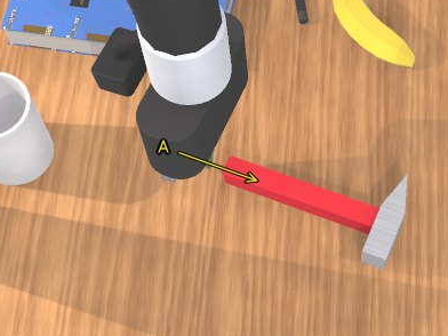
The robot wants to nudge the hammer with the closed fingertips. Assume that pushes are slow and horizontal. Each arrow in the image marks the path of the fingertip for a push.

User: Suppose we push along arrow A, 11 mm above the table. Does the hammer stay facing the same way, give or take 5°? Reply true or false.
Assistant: true
